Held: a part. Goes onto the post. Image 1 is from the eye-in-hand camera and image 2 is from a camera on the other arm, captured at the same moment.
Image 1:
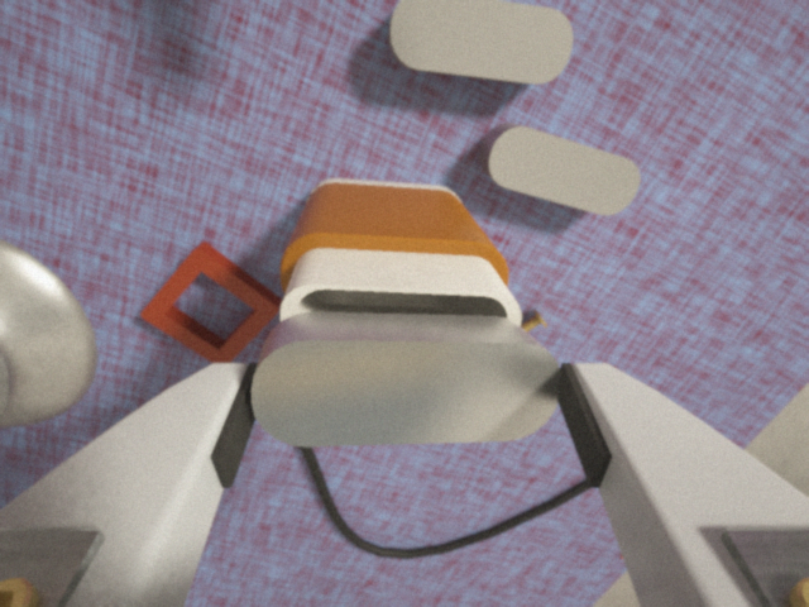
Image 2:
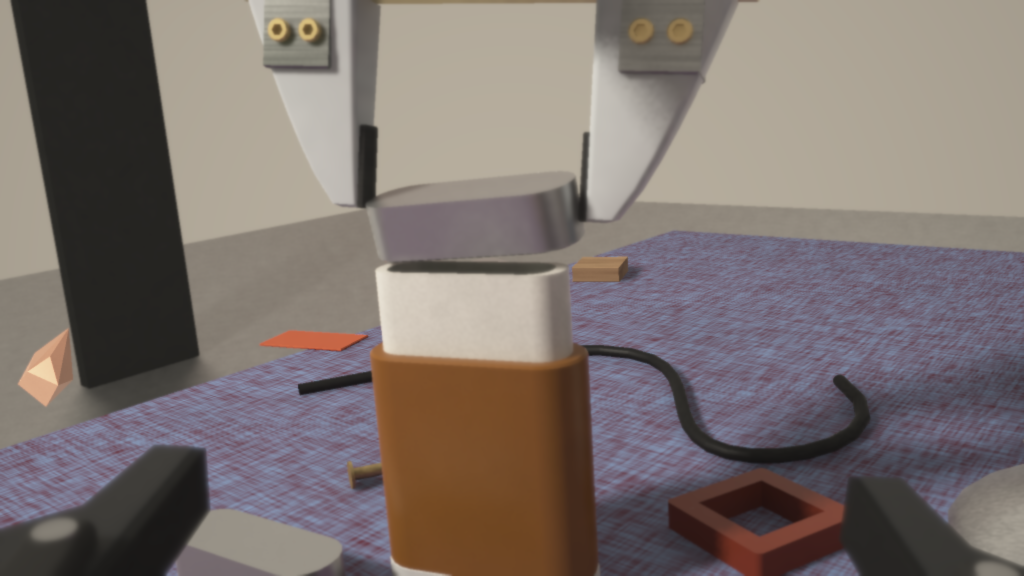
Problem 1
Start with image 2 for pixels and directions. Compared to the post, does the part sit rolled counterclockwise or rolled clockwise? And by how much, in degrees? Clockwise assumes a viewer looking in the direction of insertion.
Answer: Clockwise, 1°

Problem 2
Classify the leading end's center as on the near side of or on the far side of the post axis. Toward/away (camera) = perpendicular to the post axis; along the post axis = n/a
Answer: Far side

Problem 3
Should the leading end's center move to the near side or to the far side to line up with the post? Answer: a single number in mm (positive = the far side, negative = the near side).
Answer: -6

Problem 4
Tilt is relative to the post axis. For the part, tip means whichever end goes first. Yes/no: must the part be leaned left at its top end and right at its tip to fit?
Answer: no

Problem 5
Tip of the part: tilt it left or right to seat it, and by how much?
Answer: Left by 7°

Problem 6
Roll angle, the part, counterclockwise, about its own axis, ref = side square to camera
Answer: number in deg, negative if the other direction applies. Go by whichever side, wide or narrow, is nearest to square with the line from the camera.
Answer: -27

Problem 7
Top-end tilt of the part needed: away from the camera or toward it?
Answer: The top end needs tilting 6° away from the camera.

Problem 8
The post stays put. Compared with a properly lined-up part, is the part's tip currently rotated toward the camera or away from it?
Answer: The tip is rotated 6° away from the camera.

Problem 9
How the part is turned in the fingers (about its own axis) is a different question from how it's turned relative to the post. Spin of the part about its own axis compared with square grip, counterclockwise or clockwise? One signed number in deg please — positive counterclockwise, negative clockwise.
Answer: -5

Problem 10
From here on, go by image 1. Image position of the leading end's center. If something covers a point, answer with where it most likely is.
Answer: [402, 359]

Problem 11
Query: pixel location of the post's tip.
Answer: [403, 321]

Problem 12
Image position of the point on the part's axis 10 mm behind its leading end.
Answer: [411, 384]

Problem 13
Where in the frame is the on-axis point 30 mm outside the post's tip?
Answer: [421, 426]

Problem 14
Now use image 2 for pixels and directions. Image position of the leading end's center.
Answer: [478, 244]

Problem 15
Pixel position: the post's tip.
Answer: [469, 267]

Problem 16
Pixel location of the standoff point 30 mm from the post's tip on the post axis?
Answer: [459, 137]

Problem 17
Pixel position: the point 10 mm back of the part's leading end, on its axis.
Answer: [470, 204]

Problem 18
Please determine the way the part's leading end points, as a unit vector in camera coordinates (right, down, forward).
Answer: [0.19, 0.92, 0.33]

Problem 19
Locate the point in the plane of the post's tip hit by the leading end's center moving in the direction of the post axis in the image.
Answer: [480, 262]

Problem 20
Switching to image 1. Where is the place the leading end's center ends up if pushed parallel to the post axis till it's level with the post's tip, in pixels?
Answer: [400, 347]

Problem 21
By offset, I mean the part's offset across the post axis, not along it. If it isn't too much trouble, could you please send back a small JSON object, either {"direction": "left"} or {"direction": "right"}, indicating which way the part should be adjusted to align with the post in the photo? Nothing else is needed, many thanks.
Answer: {"direction": "right"}

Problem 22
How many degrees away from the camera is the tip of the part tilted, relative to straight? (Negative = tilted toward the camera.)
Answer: 8°

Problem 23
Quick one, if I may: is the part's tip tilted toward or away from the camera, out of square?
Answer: Away
